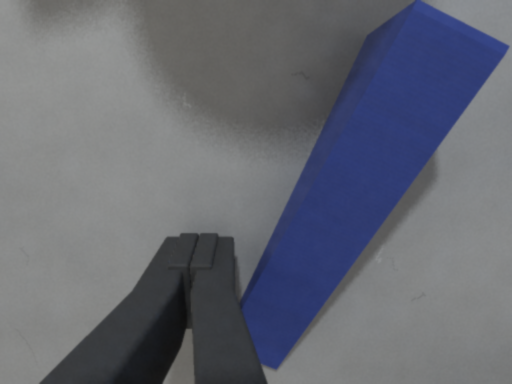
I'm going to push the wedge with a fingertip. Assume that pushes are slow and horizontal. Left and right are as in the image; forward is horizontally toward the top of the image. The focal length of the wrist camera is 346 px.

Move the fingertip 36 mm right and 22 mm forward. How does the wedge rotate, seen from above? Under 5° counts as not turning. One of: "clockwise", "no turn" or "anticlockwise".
anticlockwise

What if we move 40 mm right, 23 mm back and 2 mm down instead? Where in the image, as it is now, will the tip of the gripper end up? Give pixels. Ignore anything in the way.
[319, 321]

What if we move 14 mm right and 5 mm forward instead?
[243, 249]
